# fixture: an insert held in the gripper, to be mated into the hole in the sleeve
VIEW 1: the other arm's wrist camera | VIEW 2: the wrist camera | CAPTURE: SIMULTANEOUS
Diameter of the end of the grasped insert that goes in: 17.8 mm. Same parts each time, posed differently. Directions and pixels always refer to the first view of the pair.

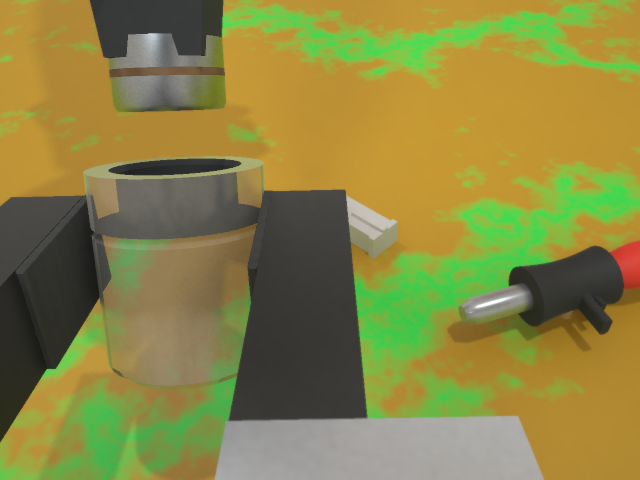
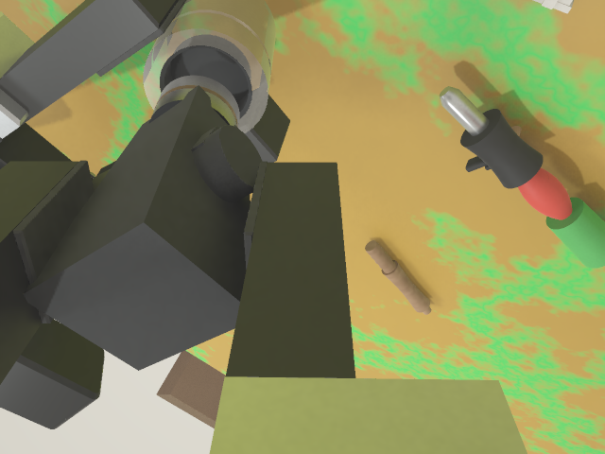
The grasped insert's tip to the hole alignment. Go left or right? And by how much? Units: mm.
0.0 mm
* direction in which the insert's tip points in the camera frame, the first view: [0.02, 0.97, 0.25]

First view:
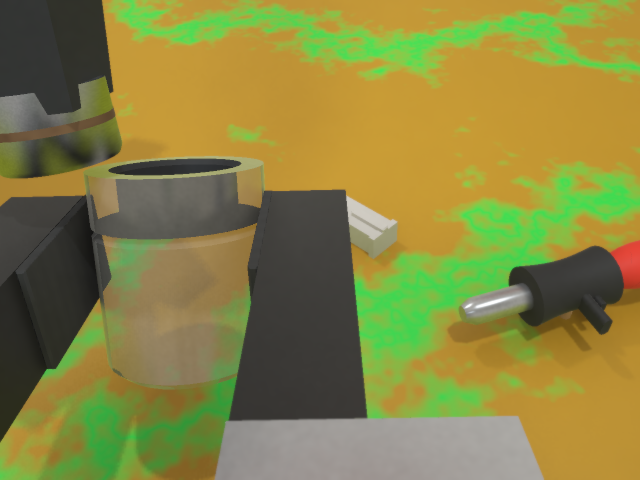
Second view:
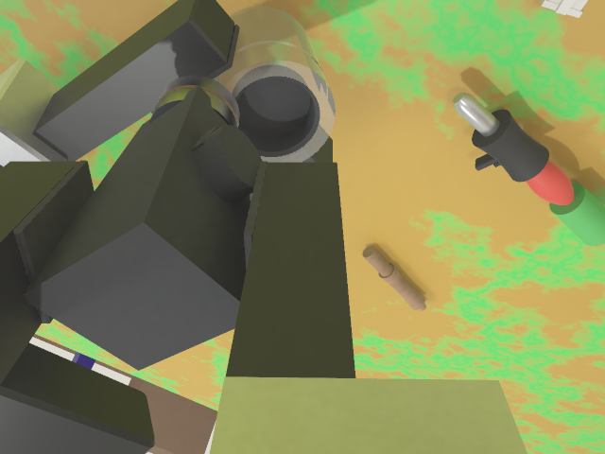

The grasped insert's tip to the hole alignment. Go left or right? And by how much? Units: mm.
right, 16.8 mm
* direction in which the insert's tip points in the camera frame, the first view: [0.11, 0.91, 0.40]
